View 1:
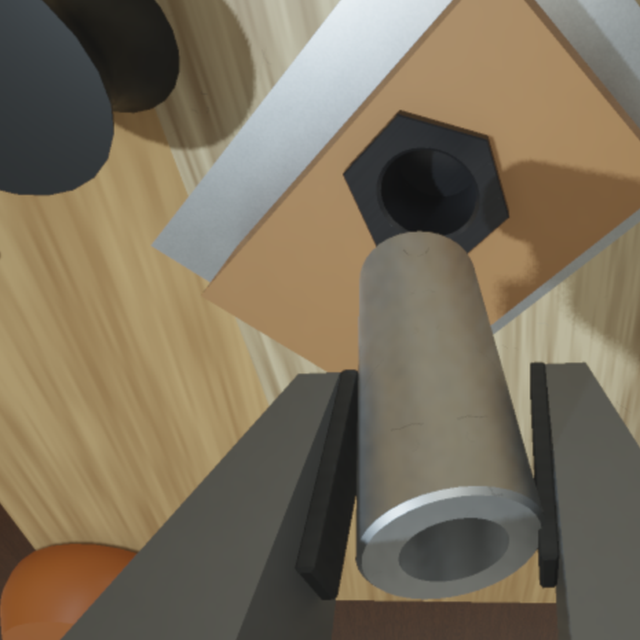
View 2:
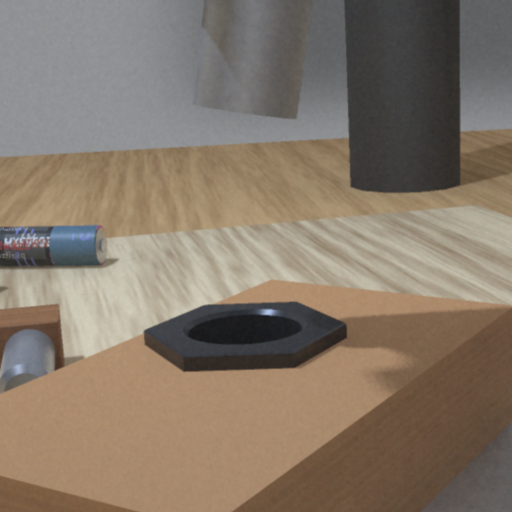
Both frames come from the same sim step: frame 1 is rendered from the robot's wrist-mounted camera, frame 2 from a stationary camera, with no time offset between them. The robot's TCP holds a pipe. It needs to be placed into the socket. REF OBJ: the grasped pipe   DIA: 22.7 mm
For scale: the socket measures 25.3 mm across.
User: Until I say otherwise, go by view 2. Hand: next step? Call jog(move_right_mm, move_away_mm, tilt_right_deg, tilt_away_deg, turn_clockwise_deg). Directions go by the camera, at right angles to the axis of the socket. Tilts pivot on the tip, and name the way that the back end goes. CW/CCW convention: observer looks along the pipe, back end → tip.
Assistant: jog(-2.4, -4.5, -10, -2, 0)
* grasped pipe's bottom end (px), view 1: (419, 282)
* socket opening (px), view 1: (428, 197)
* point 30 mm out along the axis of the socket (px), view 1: (414, 255)
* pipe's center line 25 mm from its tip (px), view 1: (430, 365)
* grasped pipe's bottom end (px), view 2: (244, 111)
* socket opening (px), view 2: (244, 325)
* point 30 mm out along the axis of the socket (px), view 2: (237, 191)
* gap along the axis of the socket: 46.7 mm
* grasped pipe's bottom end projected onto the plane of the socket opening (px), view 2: (255, 319)
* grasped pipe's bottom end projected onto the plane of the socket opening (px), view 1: (439, 183)
